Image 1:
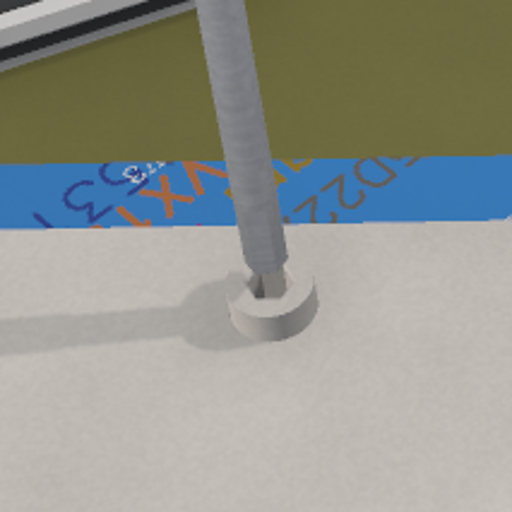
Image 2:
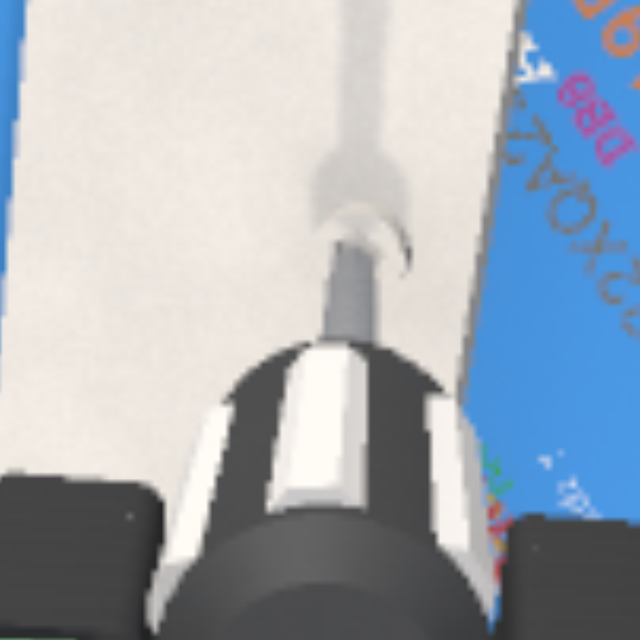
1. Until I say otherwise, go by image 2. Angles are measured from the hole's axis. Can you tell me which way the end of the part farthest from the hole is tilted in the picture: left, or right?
Right

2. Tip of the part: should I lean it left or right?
Right.

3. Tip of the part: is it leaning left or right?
Left.
